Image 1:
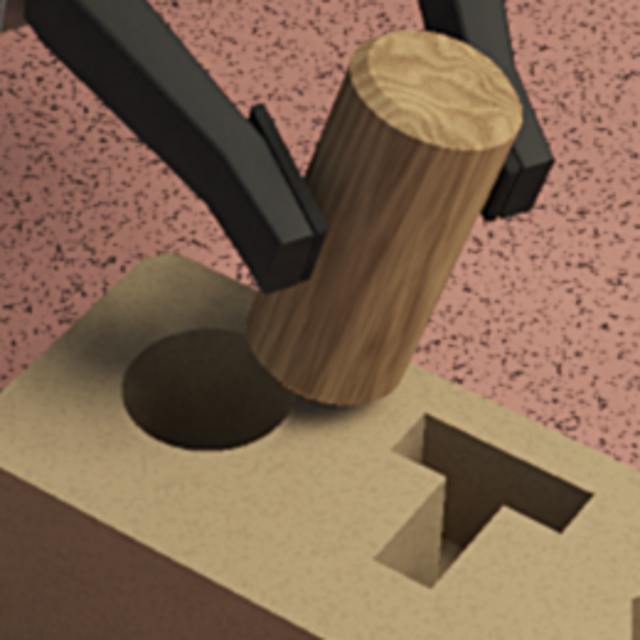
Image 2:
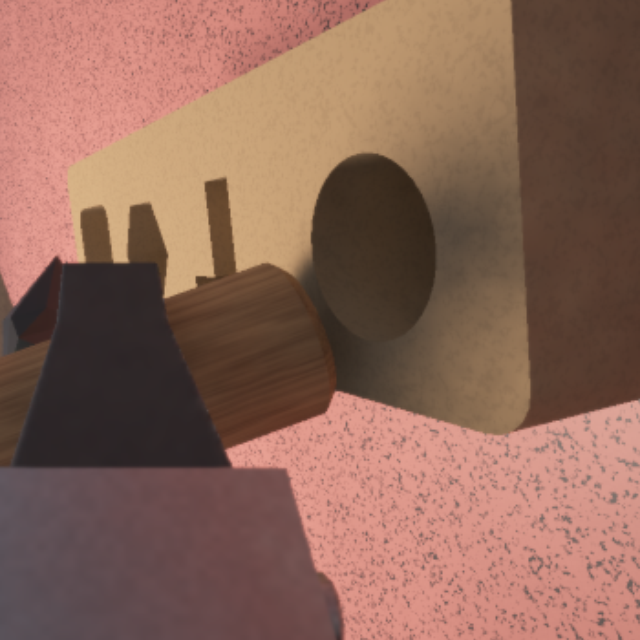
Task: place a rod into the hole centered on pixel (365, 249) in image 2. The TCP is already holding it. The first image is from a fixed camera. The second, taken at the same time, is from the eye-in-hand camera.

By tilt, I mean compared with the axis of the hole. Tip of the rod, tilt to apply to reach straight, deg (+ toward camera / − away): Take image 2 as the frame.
-14°

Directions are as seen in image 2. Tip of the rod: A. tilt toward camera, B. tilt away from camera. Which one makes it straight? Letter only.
B

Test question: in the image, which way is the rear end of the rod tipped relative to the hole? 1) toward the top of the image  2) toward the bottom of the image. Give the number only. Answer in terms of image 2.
2

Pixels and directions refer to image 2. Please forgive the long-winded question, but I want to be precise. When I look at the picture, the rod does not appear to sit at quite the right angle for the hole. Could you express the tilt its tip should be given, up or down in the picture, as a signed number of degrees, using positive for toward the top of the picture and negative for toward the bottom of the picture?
-10°

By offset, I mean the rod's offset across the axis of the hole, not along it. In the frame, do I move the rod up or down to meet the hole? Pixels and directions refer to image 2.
up

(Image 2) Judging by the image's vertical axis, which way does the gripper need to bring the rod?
Up

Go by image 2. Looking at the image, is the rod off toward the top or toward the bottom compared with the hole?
It's off toward the bottom of the image.

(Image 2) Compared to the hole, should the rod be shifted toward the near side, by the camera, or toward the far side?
Toward the near side, 14 mm.

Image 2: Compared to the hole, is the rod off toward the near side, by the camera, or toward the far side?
Toward the far side, 14 mm.

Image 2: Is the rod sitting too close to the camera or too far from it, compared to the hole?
Too far
